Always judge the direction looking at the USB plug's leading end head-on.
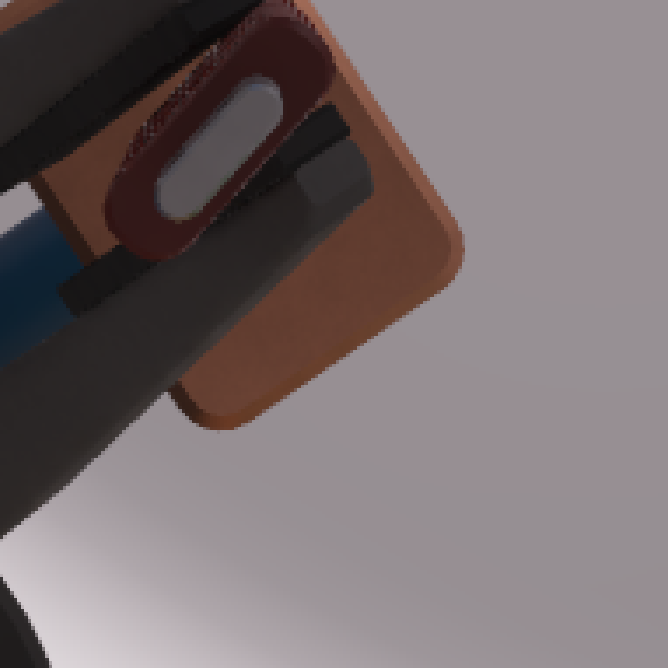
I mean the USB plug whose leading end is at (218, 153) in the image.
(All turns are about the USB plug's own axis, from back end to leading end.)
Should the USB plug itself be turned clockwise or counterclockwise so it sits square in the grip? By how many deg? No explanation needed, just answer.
15° clockwise
